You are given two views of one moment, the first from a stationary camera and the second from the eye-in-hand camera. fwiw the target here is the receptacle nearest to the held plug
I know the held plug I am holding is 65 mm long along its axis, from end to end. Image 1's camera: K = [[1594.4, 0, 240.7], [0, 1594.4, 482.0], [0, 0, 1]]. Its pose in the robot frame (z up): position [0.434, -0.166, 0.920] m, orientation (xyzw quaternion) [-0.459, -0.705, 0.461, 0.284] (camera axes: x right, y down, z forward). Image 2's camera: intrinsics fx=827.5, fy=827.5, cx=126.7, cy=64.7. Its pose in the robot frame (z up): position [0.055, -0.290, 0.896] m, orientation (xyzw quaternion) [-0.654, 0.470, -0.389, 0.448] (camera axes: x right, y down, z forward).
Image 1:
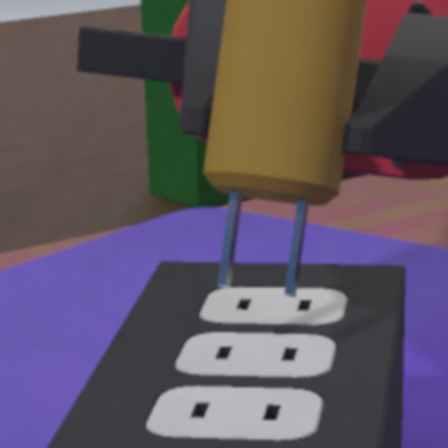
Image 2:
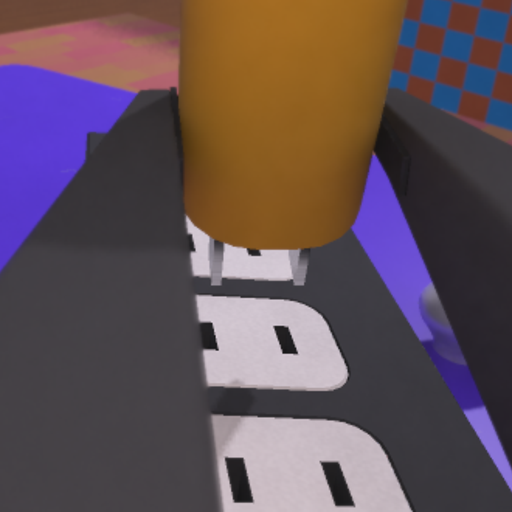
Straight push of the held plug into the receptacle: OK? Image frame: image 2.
Not yet. Swing the held plug's back end 22° away from the camera, pivoting on its lower end. Turn it 2° counterclockwise, as seen from its back end. Then slide it straight in.
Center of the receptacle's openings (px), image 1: (256, 353)
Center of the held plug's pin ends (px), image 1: (256, 292)
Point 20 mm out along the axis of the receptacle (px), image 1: (254, 252)
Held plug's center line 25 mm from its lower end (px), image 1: (275, 159)
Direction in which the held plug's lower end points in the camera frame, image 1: [-0.14, 0.99, 0.09]
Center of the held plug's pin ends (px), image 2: (255, 270)
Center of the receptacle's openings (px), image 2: (246, 337)
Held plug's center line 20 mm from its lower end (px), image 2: (265, 180)
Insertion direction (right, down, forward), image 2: [-0.09, 0.95, 0.30]
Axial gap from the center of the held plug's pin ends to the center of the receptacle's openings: 12.2 mm
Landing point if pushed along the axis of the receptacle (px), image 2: (244, 336)
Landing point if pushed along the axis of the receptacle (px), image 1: (257, 353)
